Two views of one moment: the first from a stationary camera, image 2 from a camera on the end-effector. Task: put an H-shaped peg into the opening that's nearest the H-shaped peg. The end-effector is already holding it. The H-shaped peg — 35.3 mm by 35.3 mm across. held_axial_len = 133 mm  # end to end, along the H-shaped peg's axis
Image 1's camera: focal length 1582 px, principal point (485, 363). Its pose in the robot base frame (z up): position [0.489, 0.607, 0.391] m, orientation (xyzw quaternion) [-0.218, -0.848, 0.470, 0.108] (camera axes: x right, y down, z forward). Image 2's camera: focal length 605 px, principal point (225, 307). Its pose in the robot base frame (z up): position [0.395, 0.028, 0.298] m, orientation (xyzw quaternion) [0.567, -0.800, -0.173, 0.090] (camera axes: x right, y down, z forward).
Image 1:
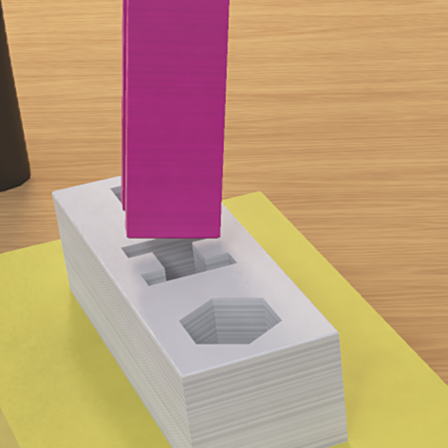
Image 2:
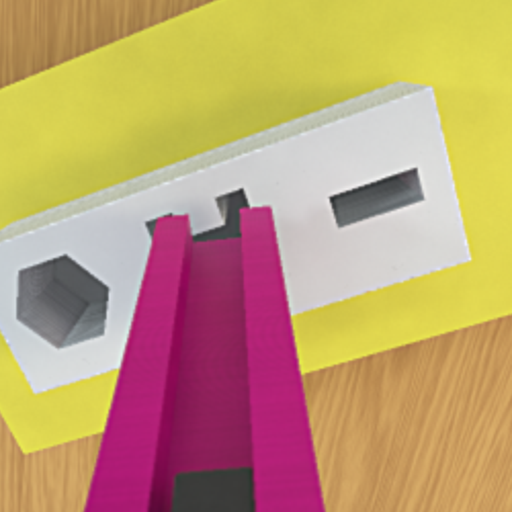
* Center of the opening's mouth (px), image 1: (178, 255)
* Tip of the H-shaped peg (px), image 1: (169, 221)
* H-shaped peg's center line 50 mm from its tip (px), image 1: (172, 99)
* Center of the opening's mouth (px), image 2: (211, 253)
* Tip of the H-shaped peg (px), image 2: (220, 260)
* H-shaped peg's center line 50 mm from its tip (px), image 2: (219, 347)
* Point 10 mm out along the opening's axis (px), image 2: (209, 262)
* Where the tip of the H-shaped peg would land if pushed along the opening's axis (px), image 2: (223, 249)
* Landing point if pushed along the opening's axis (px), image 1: (174, 250)
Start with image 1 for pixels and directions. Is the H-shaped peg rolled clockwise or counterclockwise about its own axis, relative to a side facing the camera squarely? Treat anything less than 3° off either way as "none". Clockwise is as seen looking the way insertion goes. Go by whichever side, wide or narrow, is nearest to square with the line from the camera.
Counterclockwise
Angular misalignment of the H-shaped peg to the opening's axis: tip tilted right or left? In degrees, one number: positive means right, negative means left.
-8.5
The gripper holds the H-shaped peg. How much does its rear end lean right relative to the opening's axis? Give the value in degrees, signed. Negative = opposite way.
+8.5
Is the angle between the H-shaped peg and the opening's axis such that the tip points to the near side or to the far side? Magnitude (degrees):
Near side, 2.3°
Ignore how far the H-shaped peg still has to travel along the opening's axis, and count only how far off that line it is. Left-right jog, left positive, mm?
-1.4 mm
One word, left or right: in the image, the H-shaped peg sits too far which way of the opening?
left
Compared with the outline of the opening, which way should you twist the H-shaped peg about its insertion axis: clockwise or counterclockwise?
Twist it counterclockwise.
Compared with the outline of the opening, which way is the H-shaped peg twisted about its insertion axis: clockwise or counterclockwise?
It's twisted clockwise.
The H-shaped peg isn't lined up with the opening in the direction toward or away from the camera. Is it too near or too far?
Too far
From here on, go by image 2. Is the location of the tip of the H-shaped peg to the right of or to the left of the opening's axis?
Right
